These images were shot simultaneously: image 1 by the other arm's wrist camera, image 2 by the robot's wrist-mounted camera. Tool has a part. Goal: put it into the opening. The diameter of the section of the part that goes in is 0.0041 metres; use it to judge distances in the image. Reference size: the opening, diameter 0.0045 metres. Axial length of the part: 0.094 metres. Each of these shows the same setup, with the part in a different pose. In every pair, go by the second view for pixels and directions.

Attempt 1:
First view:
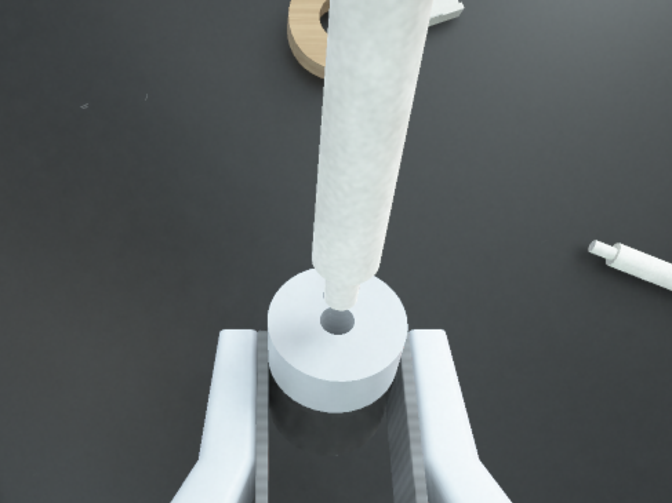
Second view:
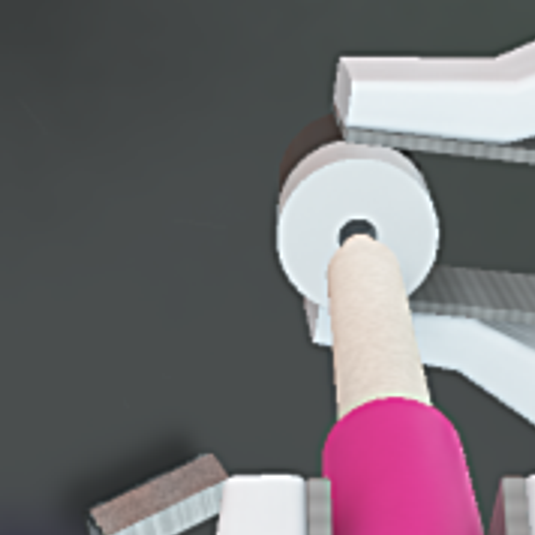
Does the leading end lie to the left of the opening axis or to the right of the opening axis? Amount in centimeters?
0.00 cm
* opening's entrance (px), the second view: [357, 238]
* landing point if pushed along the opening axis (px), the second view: [357, 238]

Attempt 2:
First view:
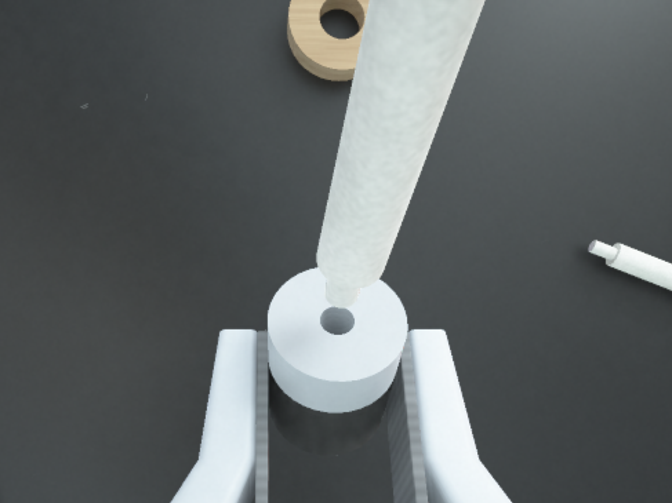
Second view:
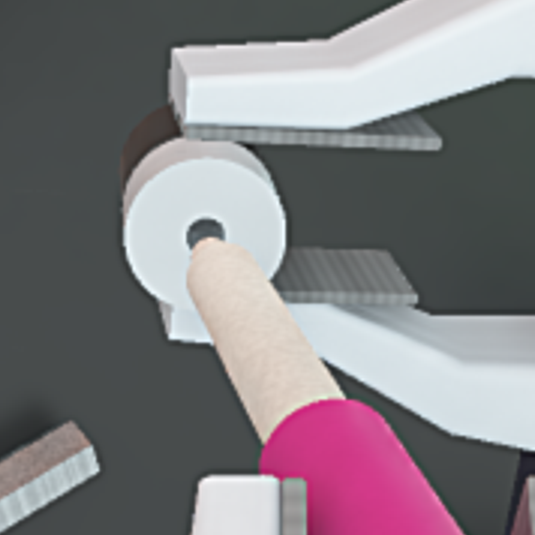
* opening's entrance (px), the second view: [206, 236]
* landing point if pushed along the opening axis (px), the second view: [206, 237]

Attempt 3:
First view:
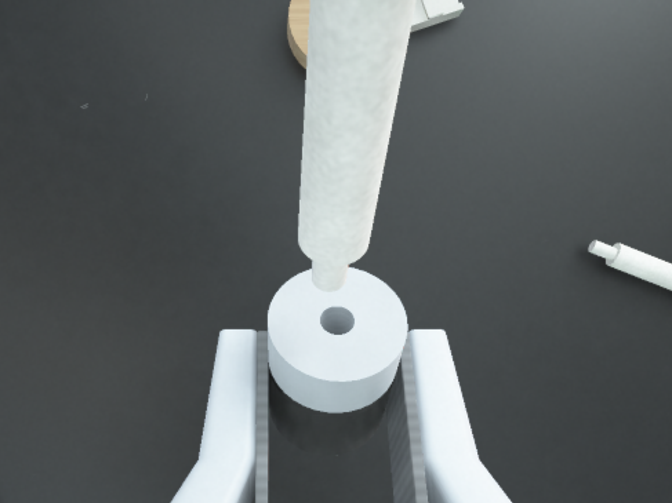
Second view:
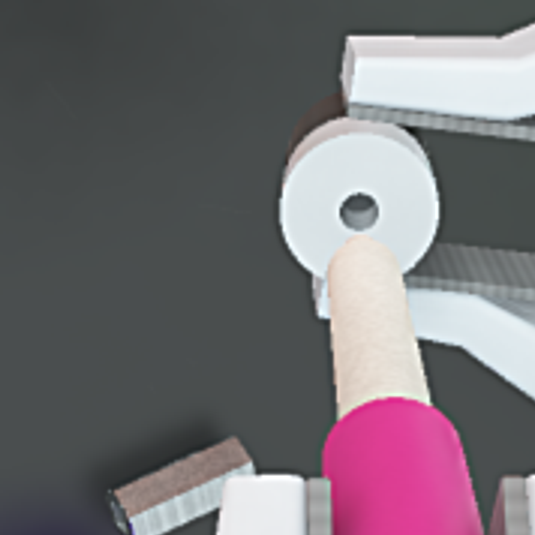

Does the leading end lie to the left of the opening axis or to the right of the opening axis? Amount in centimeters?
left, 0.01 cm
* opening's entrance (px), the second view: [359, 212]
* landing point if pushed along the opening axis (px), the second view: [358, 227]
